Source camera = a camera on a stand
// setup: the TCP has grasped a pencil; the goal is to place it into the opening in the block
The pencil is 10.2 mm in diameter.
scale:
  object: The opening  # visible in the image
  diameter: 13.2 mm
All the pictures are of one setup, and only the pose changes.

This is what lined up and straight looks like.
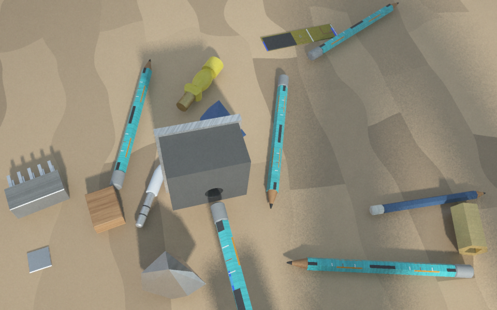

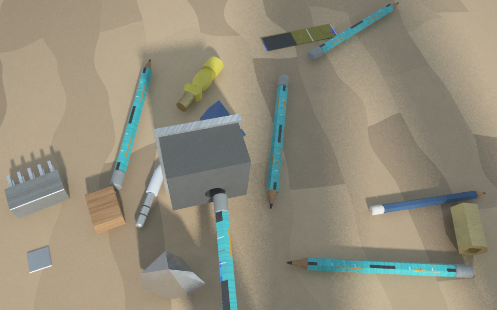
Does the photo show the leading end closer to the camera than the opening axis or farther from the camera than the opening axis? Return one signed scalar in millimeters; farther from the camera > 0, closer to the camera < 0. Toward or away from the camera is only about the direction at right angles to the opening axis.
-1.8

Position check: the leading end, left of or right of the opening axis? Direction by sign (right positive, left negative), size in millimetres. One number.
3.7

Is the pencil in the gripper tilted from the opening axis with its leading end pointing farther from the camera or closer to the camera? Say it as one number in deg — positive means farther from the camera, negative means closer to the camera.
2

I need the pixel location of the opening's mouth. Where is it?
(214, 192)

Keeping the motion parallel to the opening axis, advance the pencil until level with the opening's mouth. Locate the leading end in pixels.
(218, 190)

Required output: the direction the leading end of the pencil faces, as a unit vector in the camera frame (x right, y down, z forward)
[-0.11, -0.84, 0.53]

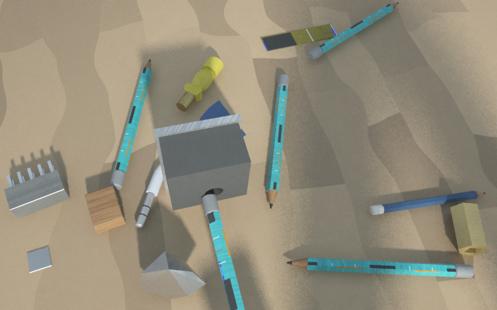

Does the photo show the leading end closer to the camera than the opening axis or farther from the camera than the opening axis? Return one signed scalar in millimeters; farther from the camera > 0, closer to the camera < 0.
1.6

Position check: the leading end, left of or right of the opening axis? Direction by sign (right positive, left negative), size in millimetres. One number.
-4.5

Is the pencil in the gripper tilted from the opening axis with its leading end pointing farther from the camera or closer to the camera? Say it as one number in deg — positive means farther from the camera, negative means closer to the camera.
-1

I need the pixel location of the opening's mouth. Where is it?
(214, 192)

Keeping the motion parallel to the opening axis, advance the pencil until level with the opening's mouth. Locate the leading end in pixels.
(208, 195)

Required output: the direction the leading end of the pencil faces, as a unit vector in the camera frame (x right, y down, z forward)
[-0.27, -0.84, 0.48]

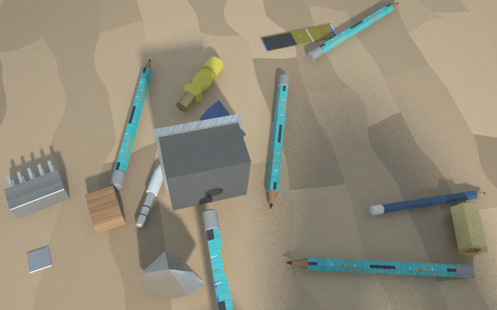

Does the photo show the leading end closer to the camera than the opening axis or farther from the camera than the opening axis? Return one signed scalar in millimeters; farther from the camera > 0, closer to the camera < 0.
-0.7

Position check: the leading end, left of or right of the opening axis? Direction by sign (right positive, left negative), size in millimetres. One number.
-6.4

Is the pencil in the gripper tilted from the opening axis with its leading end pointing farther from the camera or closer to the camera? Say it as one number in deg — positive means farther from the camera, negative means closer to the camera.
-4

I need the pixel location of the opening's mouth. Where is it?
(214, 192)

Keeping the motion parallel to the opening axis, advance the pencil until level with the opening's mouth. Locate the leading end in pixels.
(205, 194)

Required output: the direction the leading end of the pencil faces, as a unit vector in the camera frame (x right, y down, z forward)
[-0.19, -0.88, 0.44]
